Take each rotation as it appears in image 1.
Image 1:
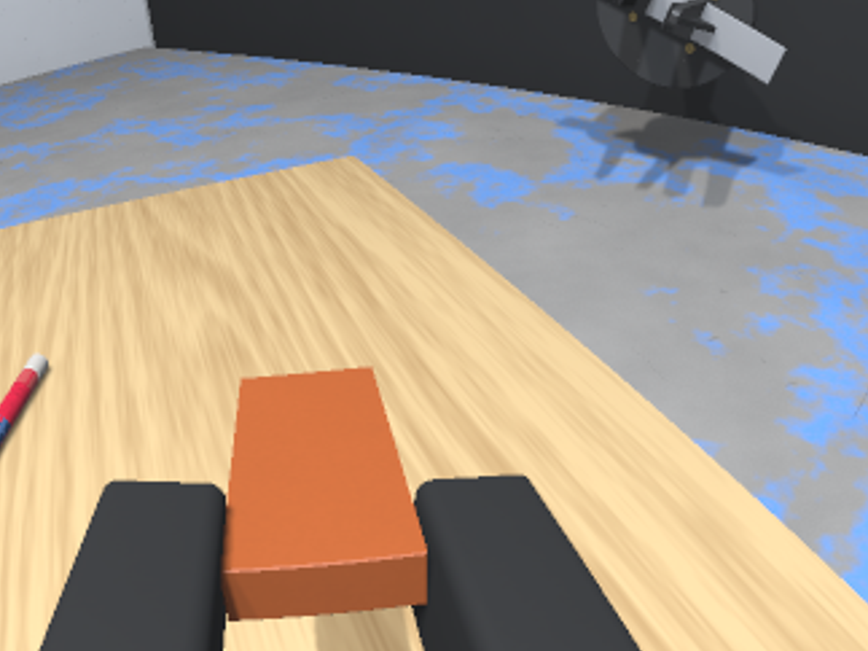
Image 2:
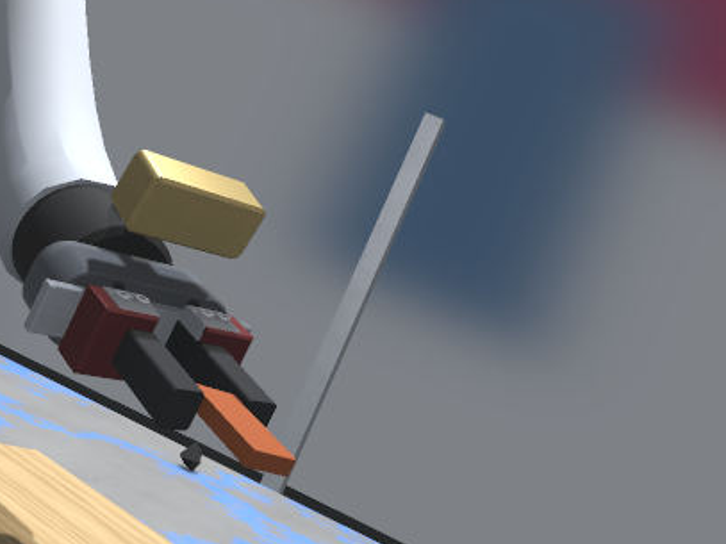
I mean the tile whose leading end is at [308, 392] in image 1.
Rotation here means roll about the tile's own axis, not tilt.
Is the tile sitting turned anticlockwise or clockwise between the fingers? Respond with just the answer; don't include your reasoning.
Anticlockwise
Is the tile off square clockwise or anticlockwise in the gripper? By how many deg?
Anticlockwise, 6 degrees
